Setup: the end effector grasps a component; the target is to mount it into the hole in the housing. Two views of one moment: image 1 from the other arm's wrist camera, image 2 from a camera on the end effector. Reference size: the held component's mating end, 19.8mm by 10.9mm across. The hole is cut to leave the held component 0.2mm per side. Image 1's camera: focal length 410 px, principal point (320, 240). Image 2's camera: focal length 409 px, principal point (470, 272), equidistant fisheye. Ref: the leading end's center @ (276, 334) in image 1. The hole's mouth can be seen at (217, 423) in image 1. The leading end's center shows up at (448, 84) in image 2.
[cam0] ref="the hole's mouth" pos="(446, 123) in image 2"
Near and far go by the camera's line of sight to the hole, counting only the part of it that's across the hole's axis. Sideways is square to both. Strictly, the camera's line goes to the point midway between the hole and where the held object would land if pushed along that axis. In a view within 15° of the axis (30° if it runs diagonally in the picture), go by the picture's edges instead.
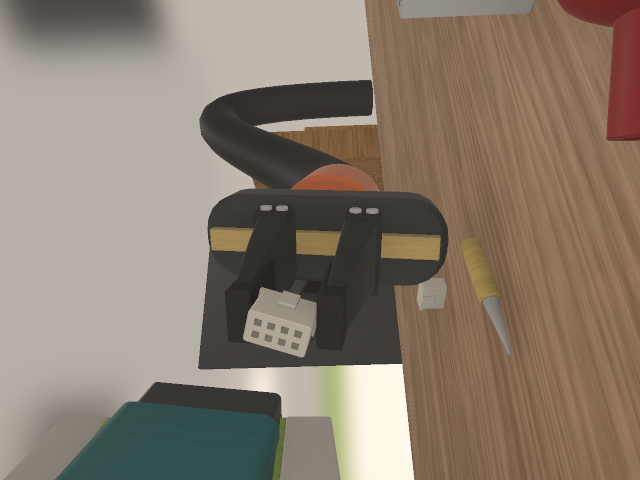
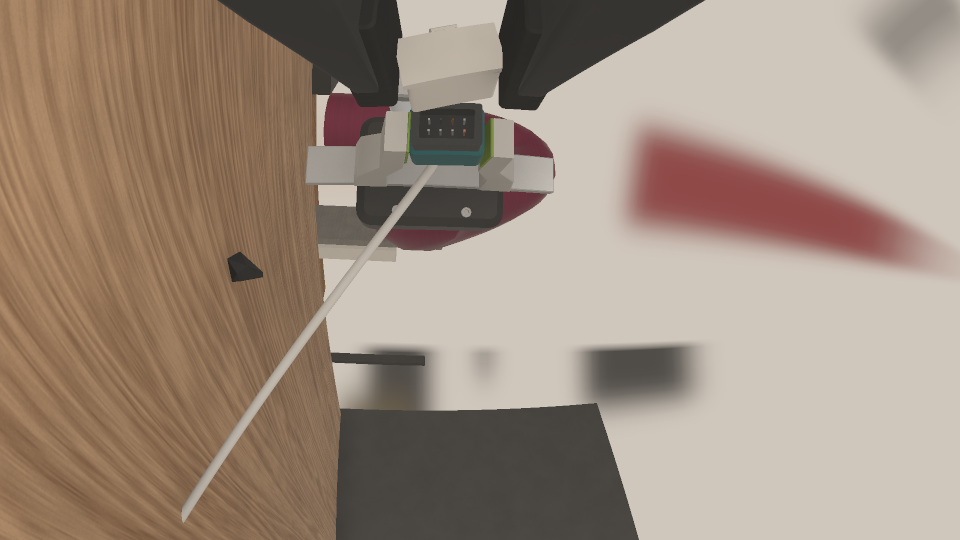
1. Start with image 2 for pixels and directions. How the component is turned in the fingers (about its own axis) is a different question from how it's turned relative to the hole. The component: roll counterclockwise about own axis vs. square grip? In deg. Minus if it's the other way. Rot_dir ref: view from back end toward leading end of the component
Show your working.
Across its leading end, its midline runs from (407, 93) to (489, 77)
Square in the fingers, that would run from (407, 84) to (490, 86)
So it's rolled about 14° counterclockwise
=> 14
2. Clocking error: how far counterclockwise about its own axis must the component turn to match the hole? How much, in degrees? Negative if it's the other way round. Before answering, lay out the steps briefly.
Across its leading end, its midline runs from (407, 93) to (489, 77)
Matched to the hole, that would run from (407, 84) to (490, 86)
So it's rolled about 14° counterclockwise
=> -14
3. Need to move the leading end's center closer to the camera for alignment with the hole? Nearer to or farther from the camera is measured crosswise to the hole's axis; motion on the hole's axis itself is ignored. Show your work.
Image 2: leading end at (448, 84), hole at (446, 123)
Image 1: leading end at (276, 334), hole at (217, 423)
Let g be the gap along the axis, d the offset away from image 2's camera, and s the offset to the right in image 2
s ≈ 0.3 mm
In image 2 it looks 9.4 mm out along the axis: 0.34 g + 0.94 d = 9.4
In image 1 it looks 28.5 mm out along the axis: 0.71 g + 0.63 d - 0.32 s = 28.5
Solving: g = 46.2 mm, d = -6.7 mm
=> No
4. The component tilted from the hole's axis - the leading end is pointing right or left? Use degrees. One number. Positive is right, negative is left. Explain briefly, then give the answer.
Leading end at (448, 84)
10 mm back along its center line: (449, 66)
If it were straight, that would be at (449, 66)
The difference has a component of 0.0 px left
At about 4.64 px/mm, that's 0.0 / 4.64 = 0.0 mm
Its back end leans asin(0.0 / 10) = 0° that way
=> 0
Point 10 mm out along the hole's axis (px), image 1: (235, 390)
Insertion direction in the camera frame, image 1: [-0.14, 0.28, -0.95]
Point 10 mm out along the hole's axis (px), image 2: (446, 113)
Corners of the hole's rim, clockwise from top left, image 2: (418, 108), (475, 109), (475, 138), (417, 137)
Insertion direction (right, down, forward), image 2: [-0.06, -0.02, 1.00]
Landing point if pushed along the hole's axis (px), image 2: (447, 140)
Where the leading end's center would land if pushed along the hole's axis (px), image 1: (218, 452)
